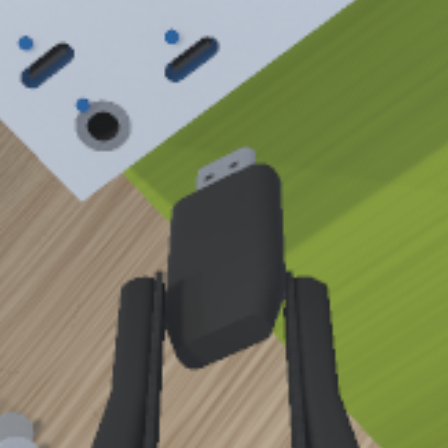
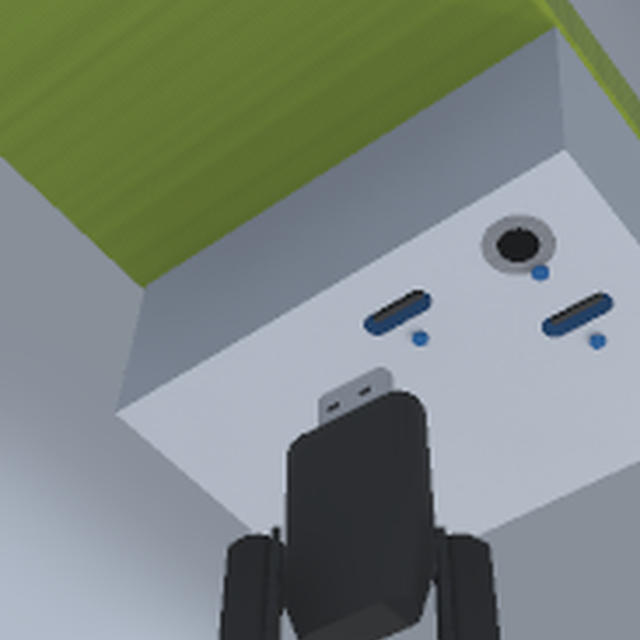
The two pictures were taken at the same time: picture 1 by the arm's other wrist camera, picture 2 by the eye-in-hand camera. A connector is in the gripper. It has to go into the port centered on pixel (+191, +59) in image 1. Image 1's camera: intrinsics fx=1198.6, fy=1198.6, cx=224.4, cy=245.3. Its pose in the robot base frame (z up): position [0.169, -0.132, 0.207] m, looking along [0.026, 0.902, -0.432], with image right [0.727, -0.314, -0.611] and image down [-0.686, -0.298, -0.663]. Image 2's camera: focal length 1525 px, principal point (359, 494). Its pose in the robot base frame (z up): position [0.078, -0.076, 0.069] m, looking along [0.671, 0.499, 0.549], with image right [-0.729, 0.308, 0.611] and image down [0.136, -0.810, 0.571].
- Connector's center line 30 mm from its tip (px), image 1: (224, 315)
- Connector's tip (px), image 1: (226, 164)
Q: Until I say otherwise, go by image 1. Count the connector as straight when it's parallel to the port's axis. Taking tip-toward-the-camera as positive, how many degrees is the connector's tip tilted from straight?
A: 6 degrees
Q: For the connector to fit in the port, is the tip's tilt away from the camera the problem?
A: No
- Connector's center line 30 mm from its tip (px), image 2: (359, 593)
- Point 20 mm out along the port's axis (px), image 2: (391, 436)
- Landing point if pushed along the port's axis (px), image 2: (364, 266)
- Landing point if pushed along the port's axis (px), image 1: (218, 101)
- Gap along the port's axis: 20 mm
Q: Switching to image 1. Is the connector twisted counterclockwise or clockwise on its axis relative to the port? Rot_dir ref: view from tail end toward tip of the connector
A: Clockwise
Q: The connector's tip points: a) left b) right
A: b
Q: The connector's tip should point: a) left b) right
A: a
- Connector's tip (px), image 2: (355, 388)
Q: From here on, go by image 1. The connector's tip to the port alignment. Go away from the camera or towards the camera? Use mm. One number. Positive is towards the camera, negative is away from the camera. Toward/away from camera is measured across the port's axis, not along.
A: 7
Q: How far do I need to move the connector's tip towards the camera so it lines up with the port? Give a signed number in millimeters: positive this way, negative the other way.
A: 7
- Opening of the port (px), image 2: (397, 313)
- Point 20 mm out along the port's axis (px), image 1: (196, 119)
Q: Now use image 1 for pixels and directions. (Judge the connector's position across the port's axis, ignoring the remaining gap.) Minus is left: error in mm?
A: 3 mm
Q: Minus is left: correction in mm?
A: -3 mm
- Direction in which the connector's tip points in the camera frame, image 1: [0.01, -0.60, 0.80]
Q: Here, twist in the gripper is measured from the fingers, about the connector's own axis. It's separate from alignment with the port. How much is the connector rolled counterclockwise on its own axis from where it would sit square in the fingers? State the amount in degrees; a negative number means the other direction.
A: 31
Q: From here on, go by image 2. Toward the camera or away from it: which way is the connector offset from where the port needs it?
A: Toward
